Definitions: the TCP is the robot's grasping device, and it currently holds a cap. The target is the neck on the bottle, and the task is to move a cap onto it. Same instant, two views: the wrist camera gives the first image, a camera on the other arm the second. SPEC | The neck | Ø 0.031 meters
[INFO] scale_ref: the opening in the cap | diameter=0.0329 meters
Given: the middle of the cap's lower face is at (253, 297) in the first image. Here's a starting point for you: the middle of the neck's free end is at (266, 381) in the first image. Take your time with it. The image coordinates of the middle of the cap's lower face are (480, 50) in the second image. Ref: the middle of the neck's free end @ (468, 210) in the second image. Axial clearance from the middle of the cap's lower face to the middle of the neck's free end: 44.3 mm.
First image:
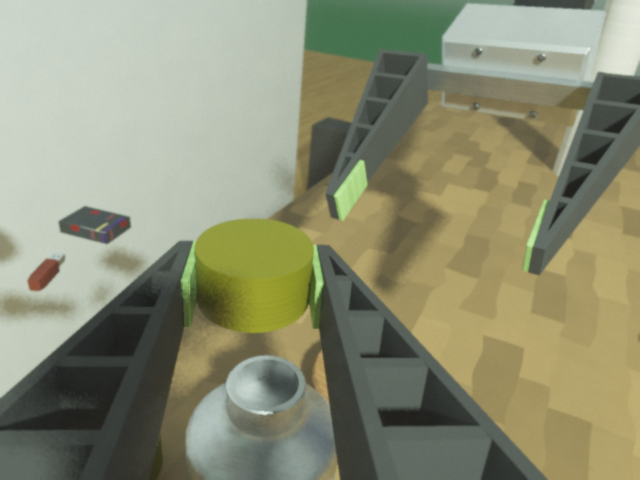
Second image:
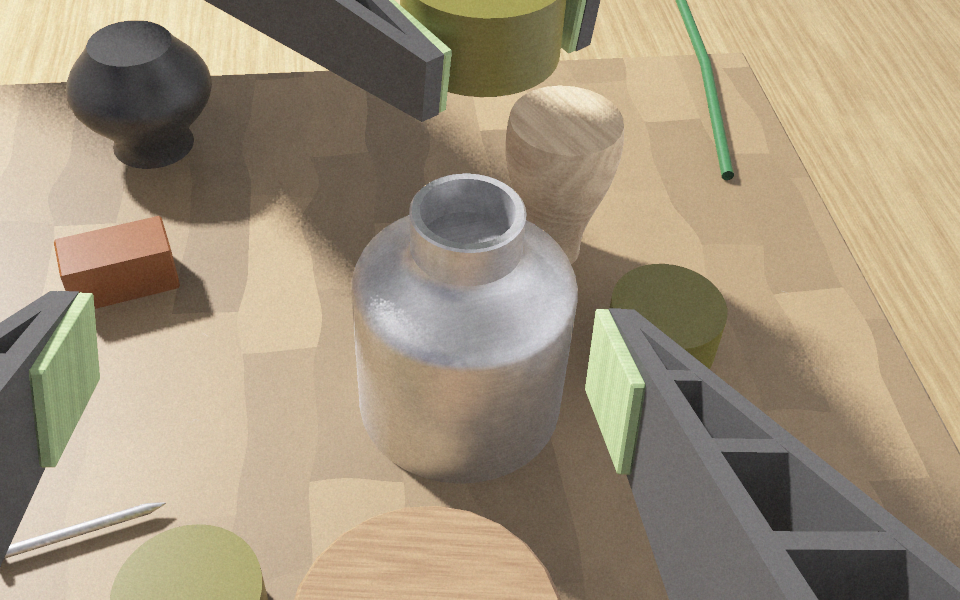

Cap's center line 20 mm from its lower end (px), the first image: (255, 246)
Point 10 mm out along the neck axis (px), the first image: (267, 362)
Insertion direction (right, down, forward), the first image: [-0.09, 0.87, 0.49]
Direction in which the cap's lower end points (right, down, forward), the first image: [-0.09, 0.87, 0.49]
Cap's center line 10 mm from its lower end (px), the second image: (482, 13)
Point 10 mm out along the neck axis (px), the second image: (469, 181)
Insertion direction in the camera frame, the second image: [-0.04, 0.68, 0.73]
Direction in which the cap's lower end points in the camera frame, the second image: [-0.04, 0.68, 0.73]
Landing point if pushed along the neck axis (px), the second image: (473, 191)
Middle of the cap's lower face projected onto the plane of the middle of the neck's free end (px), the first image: (251, 391)
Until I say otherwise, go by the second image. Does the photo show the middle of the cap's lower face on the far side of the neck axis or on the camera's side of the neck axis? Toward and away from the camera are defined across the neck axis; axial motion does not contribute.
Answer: Far side
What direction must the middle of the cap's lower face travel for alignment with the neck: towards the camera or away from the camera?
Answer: Towards
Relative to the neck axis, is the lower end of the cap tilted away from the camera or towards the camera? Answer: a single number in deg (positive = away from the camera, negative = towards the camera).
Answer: 0
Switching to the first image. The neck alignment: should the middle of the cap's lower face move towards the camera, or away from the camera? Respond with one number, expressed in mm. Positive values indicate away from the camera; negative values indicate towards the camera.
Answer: 4.8
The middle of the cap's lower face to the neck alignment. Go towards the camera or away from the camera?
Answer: Away
